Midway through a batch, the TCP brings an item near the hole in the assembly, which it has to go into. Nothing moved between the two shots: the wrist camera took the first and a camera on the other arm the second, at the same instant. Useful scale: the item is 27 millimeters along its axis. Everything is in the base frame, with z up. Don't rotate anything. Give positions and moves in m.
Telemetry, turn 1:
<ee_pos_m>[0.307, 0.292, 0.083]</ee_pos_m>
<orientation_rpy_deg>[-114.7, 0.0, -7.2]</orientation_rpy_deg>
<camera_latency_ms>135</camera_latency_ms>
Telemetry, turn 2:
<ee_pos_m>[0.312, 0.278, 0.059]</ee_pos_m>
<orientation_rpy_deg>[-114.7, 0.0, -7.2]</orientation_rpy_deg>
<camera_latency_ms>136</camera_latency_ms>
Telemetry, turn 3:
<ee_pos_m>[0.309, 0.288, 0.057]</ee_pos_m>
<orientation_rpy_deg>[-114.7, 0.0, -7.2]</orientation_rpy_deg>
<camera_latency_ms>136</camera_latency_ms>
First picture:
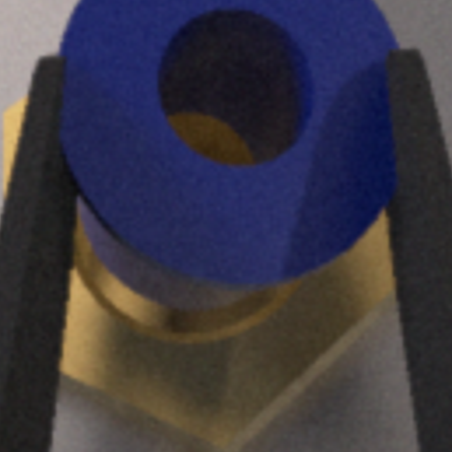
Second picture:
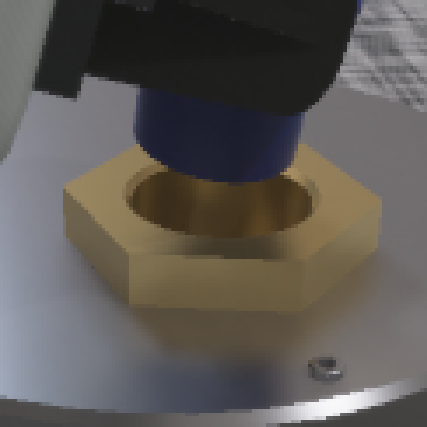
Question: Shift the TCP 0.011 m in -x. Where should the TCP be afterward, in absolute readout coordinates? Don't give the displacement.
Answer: [0.298, 0.288, 0.057]
